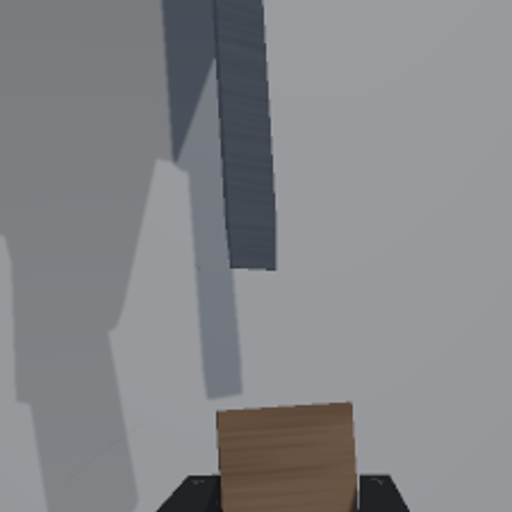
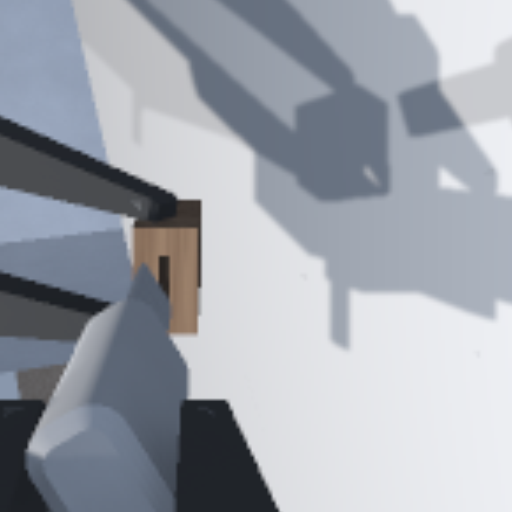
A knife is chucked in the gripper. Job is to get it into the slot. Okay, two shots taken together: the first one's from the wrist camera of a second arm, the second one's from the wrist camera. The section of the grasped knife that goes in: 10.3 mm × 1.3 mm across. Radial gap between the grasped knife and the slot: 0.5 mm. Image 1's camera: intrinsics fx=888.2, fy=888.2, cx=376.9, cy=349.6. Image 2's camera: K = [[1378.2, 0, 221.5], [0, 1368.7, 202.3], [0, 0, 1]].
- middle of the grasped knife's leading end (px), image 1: [254, 269]
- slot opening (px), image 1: [281, 406]
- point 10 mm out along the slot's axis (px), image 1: [278, 351]
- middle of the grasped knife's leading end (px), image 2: [156, 283]
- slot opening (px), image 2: [164, 281]
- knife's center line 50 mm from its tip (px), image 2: [143, 332]
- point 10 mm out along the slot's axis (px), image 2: [162, 289]
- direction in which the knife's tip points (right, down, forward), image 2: [-0.01, -0.10, 1.00]
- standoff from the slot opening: 25 mm
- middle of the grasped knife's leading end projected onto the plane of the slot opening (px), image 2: [161, 265]
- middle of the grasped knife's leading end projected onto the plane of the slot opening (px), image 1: [262, 407]
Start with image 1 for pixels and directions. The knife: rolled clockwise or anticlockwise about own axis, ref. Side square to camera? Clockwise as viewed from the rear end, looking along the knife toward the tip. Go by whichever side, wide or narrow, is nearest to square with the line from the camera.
anticlockwise
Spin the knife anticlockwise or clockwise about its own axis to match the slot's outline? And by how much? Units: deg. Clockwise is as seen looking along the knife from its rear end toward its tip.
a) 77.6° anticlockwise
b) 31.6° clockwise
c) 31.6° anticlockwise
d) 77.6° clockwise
b
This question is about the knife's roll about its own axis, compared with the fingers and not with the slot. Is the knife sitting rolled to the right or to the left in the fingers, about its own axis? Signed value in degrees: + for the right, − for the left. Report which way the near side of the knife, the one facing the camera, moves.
31.6
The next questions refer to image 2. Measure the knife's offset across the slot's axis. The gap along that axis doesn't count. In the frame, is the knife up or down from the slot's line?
It's up from the line in the frame.
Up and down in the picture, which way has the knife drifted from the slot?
Up
